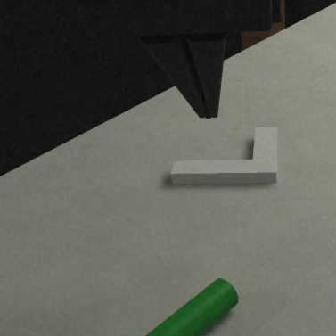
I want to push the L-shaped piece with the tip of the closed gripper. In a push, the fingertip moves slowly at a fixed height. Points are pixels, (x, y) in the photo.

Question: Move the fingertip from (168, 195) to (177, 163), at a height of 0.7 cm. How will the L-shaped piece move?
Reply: It slides, and turns clockwise by about 20° (seen from above).
